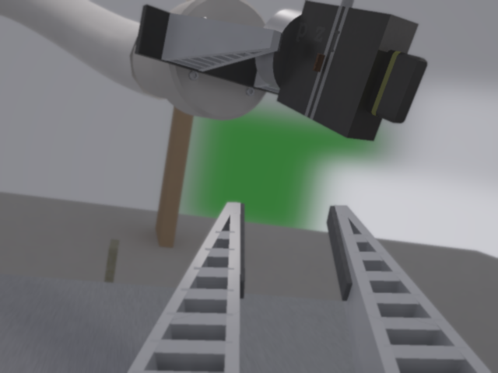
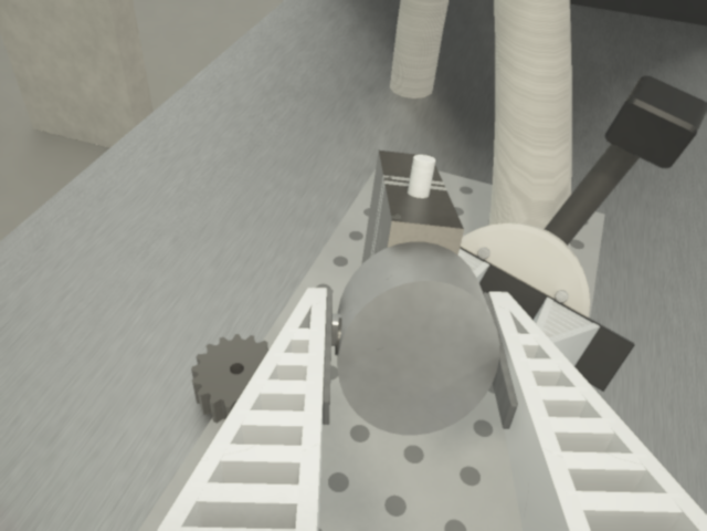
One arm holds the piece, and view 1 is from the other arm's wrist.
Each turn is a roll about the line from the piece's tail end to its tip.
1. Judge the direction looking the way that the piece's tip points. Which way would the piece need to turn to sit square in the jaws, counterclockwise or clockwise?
Counterclockwise
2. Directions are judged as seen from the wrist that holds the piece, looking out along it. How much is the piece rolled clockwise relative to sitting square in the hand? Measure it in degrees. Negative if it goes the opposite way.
5
